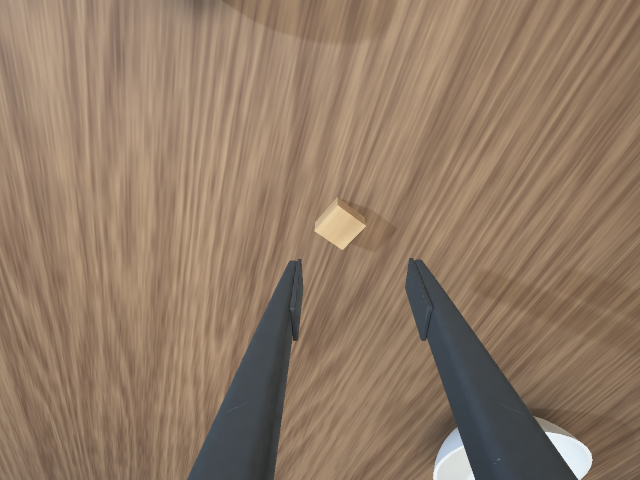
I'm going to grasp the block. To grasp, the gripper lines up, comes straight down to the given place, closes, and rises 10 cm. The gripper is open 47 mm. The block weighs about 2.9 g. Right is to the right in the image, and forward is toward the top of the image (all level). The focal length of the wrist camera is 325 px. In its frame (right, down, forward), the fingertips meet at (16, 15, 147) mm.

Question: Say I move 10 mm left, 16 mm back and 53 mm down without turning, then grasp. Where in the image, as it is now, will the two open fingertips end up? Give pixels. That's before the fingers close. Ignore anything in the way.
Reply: (293, 242) and (369, 241)

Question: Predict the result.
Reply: It slips out as the fingers close.

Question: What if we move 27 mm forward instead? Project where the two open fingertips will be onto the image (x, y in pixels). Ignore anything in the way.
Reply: (300, 222) and (415, 220)

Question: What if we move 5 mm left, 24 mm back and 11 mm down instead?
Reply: (295, 298) and (386, 297)
